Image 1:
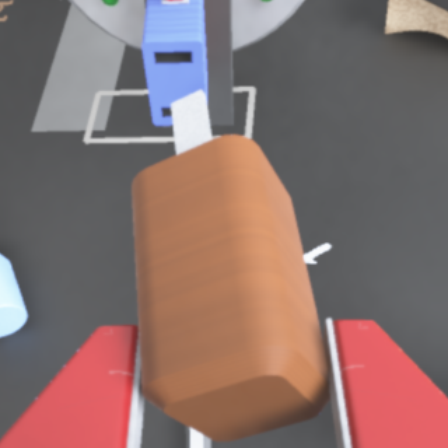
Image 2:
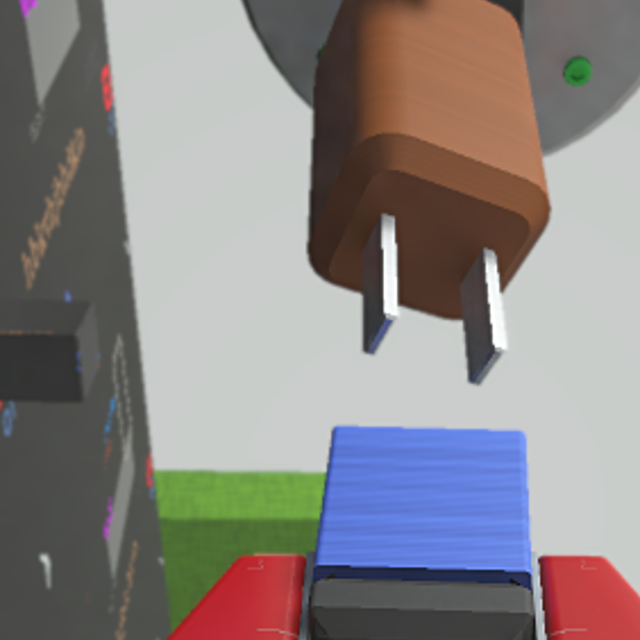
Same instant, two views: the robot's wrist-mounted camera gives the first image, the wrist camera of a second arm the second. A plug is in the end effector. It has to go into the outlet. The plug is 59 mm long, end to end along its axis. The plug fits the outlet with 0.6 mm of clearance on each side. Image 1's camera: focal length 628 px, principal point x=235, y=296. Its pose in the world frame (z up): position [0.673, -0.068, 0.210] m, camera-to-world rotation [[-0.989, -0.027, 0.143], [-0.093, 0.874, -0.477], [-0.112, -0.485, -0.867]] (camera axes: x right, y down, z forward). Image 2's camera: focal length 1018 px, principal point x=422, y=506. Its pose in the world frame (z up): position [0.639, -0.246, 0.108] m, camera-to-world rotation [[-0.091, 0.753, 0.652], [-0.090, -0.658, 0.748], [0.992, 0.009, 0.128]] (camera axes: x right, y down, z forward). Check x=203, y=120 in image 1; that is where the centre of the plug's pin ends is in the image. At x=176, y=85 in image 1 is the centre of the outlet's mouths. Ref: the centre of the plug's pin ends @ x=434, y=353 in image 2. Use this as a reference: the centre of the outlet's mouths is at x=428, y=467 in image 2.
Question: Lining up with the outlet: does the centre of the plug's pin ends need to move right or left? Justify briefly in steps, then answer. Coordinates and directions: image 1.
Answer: Tip at x=203, y=120, outlet at x=176, y=85
Gap along the axis ≈ 11.6 mm
Pushed straight in, it lands at x=203, y=83
Its miss has a component of 27.5 px right
Scale that way ≈ 4.97 px/mm
Offset = 27.5 / 4.97 = 5.5 mm
Final answer: left

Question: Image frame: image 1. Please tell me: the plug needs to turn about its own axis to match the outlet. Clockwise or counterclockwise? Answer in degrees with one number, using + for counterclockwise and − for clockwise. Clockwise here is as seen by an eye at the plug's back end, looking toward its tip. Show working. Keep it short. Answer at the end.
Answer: Across its tip, its midline runs from x=189, y=127 to x=218, y=114
Matched to the outlet, that would run from x=187, y=122 to x=220, y=119
So it's rolled about 24° counterclockwise
Final answer: -24

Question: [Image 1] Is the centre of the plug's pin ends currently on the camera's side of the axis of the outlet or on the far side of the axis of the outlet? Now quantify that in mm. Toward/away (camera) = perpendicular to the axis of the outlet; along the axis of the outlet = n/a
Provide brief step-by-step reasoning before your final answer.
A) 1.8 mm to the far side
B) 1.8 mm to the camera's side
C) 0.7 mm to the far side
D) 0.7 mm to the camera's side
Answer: Image 1: tip at x=203, y=120, outlet at x=176, y=85
Image 2: tip at x=434, y=353, outlet at x=428, y=467
Let g be the gap along the axis, d the offset away from image 1's camera, and s the offset to the right in image 1
s ≈ 5.5 mm
In image 1 it looks 6.0 mm out along the axis: 0.58 g + 0.81 d - 0.03 s = 6.0
In image 2 it looks 12.2 mm out along the axis: 0.72 g - 0.08 d + 0.69 s = 12.2
Solving: g = 11.6 mm, d = -0.7 mm
Final answer: D

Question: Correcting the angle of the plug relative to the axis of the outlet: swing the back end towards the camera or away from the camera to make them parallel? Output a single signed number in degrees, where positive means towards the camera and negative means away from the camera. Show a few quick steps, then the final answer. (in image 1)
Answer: Tip at x=203, y=120
50 mm back along its center line: x=237, y=354
If it were straight, that would be at x=203, y=344
The difference has a component of 11.8 px away from the camera
At about 3.58 px/mm, that's 11.8 / 3.58 = 3.3 mm
Its back end leans asin(3.3 / 50) = 4° that way, so its tip points towards the camera
Final answer: 4

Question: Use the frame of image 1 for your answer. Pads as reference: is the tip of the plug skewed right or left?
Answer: left

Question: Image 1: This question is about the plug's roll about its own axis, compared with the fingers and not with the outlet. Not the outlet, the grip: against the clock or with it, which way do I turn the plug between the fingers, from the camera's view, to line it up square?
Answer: with

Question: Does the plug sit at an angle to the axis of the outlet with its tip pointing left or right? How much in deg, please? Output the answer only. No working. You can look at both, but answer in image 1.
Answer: left, 6 degrees

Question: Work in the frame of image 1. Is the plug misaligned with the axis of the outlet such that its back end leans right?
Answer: yes
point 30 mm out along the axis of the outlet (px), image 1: x=171, y=191
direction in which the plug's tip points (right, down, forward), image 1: [-0.13, -0.84, 0.52]
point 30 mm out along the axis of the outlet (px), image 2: x=436, y=291
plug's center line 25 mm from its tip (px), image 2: x=425, y=205
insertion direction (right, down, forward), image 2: [-0.04, 0.75, -0.66]
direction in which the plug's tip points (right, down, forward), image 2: [0.04, 0.81, -0.59]
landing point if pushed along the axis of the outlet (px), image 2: x=431, y=429

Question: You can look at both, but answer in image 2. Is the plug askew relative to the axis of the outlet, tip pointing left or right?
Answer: right

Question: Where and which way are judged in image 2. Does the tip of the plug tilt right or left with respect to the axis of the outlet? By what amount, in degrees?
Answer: right, 4 degrees
